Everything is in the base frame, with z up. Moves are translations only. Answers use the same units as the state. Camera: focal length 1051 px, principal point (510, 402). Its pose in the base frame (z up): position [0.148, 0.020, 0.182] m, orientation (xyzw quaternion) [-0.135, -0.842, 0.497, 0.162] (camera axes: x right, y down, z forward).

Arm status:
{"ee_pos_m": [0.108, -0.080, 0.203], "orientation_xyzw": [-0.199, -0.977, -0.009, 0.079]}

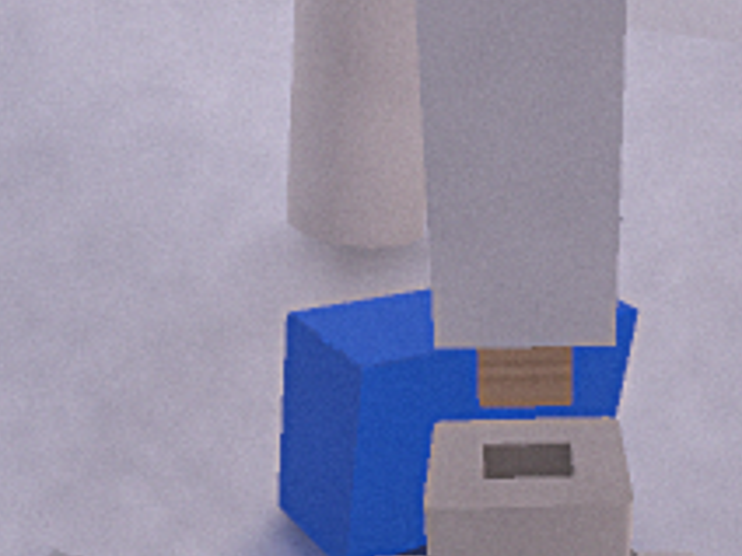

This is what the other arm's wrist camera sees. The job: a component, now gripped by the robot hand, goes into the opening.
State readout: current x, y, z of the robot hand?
[0.108, -0.080, 0.203]

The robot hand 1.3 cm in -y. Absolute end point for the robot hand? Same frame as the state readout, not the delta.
[0.108, -0.093, 0.203]

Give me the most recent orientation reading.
[-0.199, -0.977, -0.009, 0.079]

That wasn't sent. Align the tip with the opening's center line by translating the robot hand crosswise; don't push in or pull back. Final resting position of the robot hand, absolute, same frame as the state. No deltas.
[0.108, -0.080, 0.203]
